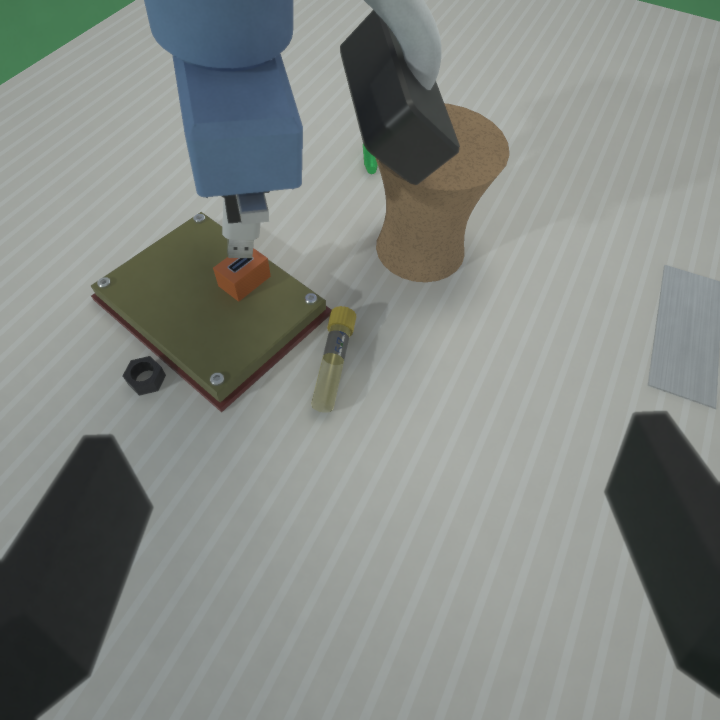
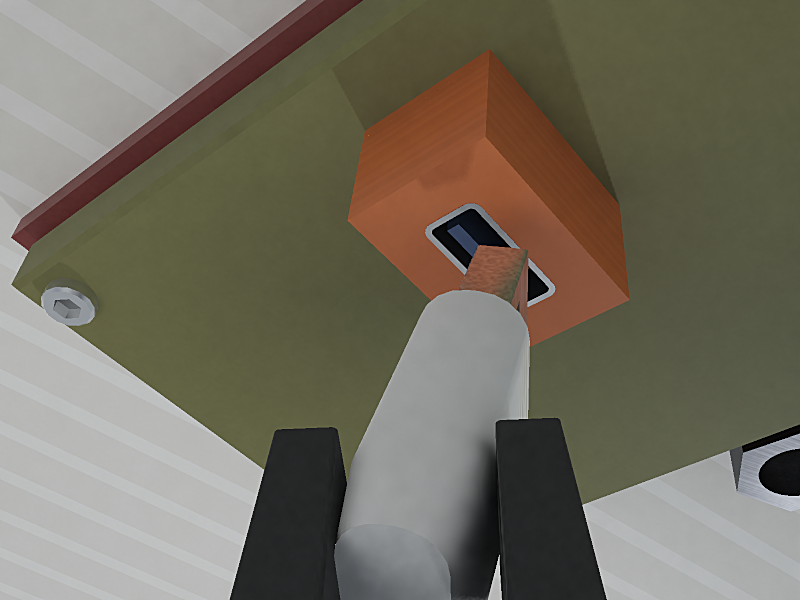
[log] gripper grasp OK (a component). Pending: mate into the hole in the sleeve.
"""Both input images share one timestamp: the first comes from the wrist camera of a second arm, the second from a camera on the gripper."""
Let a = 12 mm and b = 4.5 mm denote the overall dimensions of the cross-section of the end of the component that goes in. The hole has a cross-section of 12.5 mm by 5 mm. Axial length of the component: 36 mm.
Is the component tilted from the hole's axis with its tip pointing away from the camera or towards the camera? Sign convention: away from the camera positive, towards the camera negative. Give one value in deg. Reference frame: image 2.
13
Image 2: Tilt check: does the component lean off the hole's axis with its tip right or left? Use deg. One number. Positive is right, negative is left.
10
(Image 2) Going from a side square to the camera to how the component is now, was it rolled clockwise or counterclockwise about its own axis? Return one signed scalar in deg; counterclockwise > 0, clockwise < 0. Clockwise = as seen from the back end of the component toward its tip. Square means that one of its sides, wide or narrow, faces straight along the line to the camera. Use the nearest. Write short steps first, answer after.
Across its tip, its midline runs from [477, 303] to [527, 308]
Square to the camera, that would run from [478, 297] to [526, 314]
So it's rolled about 16° counterclockwise
So: 16
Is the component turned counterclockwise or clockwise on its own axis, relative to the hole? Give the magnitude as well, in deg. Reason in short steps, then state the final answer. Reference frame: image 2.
Across its tip, its midline runs from [477, 303] to [527, 308]
Matched to the hole, that would run from [482, 315] to [523, 295]
So it's rolled about 35° clockwise
So: Clockwise, 35°
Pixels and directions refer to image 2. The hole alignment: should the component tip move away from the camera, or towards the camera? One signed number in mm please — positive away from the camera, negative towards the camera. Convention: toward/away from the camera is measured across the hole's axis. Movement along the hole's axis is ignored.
0.5
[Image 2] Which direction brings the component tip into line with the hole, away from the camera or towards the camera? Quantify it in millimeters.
Away, 0.5 mm
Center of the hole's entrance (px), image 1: [240, 262]
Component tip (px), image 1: [239, 255]
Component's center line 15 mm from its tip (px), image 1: [241, 229]
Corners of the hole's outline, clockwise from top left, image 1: [228, 267], [246, 253], [252, 258], [234, 272]
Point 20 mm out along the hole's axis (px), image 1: [234, 234]
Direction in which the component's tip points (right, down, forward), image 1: [-0.21, 0.68, 0.70]
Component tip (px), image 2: [502, 305]
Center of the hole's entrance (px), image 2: [491, 260]
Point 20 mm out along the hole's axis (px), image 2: [485, 427]
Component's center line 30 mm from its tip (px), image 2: [419, 541]
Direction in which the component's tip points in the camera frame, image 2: [0.26, -0.50, 0.83]
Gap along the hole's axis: 6.5 mm
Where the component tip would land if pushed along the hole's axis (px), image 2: [503, 257]
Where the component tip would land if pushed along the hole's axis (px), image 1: [241, 264]
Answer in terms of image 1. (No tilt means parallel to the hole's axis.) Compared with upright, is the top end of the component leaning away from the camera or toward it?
away
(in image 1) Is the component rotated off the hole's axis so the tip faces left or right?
Left
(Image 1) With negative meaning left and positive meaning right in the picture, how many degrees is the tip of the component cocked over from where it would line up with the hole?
-13°
